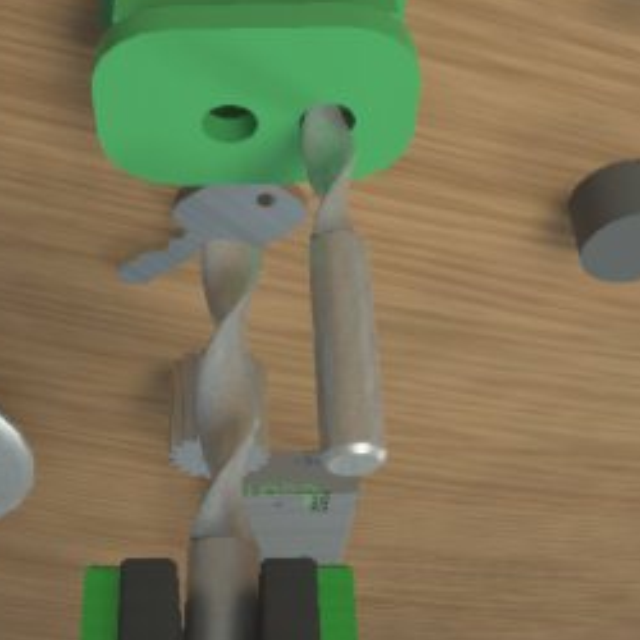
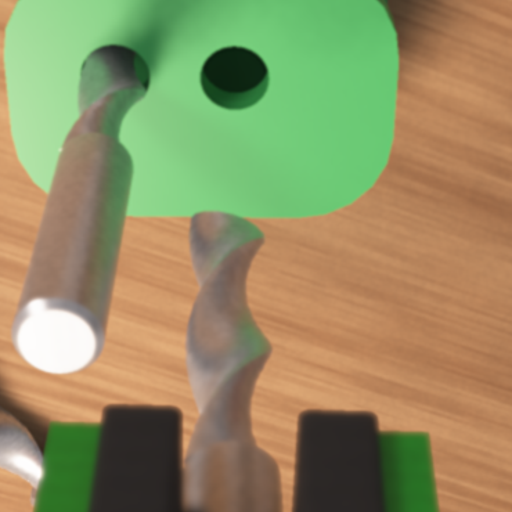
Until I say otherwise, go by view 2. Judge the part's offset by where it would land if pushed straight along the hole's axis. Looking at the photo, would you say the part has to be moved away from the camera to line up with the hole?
No
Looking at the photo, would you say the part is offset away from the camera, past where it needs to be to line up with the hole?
Yes
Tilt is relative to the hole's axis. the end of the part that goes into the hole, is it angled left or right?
left
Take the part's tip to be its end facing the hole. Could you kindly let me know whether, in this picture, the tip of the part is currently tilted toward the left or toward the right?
The tip is tilted toward the left.
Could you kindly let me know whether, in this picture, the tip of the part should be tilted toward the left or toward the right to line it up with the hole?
The tip should be tilted toward the right.
